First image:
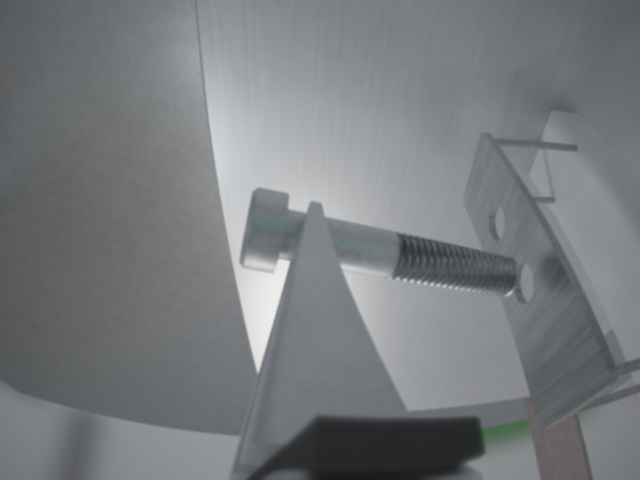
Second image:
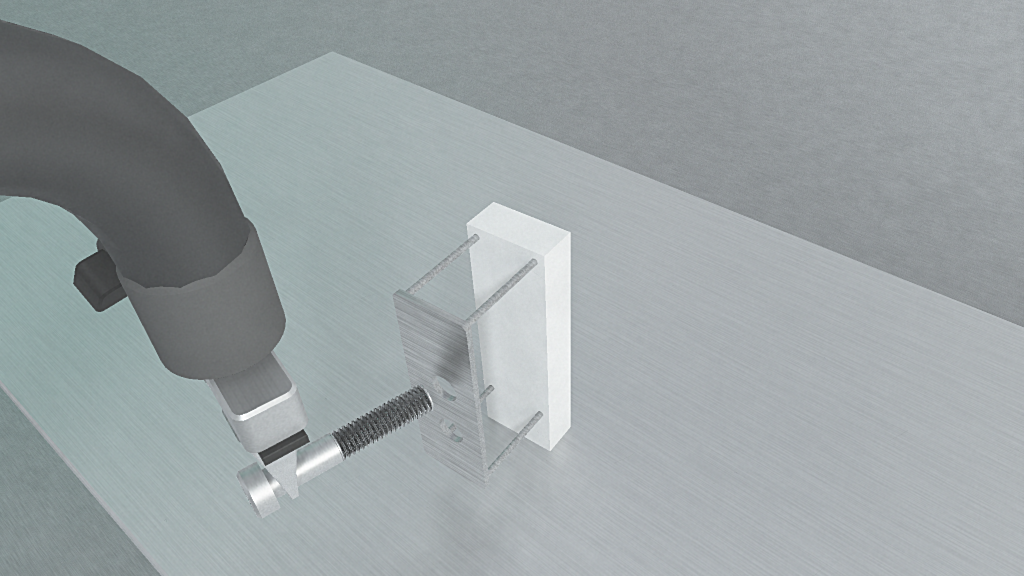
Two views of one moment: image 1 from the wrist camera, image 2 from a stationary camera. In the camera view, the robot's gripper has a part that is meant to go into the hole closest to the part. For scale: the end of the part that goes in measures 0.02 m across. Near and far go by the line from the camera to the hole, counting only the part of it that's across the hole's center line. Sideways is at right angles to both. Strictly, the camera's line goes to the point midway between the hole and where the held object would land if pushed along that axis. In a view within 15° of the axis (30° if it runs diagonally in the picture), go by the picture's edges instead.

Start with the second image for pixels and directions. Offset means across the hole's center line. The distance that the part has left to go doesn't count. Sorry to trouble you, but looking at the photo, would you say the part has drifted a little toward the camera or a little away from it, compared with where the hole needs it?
away

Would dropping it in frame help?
Yes

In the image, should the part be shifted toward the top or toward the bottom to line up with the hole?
Toward the bottom

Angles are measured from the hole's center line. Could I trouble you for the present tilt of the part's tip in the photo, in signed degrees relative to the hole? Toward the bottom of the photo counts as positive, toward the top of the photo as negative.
+15°

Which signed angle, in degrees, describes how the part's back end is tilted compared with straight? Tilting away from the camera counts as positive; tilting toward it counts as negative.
+10°

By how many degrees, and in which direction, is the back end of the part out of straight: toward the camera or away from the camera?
10°, away from the camera
